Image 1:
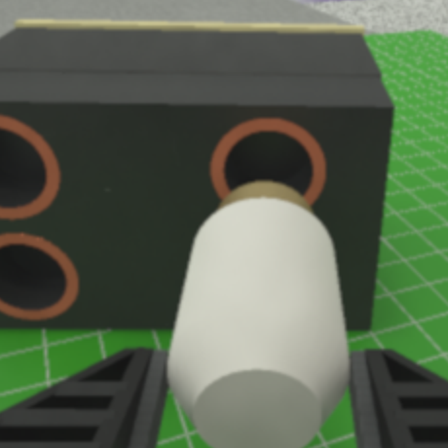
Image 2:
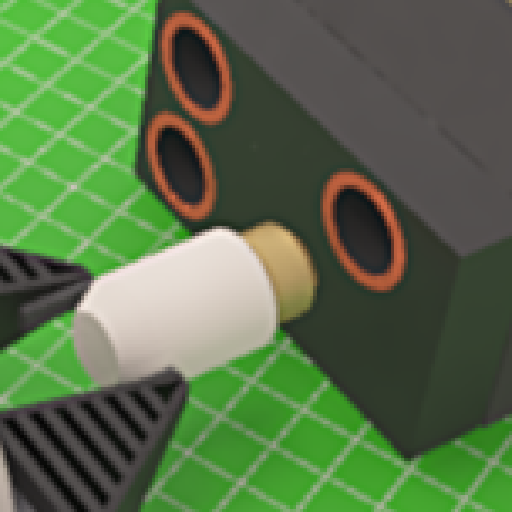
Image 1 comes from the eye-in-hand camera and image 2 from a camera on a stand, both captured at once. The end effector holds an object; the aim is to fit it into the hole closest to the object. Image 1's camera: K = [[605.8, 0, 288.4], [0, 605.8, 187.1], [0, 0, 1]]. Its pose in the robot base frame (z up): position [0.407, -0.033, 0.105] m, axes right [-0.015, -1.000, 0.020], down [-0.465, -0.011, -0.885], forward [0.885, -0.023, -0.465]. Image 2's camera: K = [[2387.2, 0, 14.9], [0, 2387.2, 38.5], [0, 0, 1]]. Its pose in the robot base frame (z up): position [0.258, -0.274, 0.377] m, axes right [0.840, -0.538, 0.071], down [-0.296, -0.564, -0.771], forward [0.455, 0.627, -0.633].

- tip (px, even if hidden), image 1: (265, 218)
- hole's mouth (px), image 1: (268, 171)
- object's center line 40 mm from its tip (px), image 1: (259, 369)
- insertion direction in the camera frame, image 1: [-0.02, -0.47, 0.88]
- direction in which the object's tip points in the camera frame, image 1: [-0.02, -0.47, 0.88]
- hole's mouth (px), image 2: (363, 231)
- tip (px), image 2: (293, 264)
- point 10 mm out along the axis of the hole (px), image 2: (324, 247)
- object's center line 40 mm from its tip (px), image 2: (129, 334)
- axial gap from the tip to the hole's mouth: 17.1 mm
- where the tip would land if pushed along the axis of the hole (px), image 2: (360, 235)
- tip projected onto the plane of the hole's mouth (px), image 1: (266, 178)
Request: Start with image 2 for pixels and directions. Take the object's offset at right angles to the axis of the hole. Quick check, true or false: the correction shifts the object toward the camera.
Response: True
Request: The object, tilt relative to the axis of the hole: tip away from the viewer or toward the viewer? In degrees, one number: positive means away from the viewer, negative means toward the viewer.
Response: 0.0
